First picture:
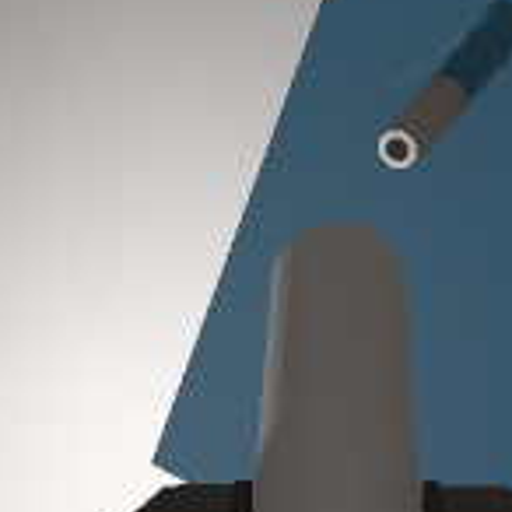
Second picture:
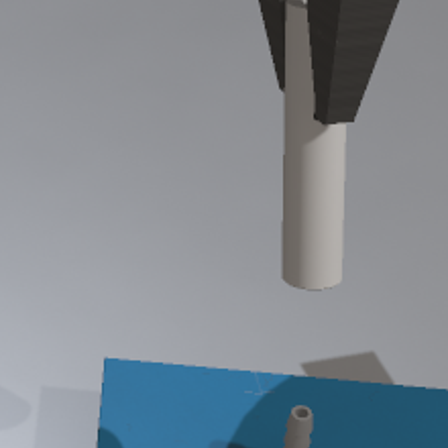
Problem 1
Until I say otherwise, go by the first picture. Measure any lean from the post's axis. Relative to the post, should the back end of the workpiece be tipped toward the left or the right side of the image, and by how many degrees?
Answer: Toward the left side, 19 degrees
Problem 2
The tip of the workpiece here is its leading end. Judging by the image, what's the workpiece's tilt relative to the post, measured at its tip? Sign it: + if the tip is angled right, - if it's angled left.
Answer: -19°
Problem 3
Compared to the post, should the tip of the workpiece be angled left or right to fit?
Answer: Right.
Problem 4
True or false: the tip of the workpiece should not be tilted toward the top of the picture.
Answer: True
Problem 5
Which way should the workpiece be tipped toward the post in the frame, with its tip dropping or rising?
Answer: dropping
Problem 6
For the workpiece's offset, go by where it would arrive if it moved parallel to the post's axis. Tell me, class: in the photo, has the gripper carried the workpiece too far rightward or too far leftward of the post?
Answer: It has carried it too far rightward.
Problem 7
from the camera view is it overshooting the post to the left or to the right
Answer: to the right
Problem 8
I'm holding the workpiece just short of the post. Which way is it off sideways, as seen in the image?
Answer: Right.
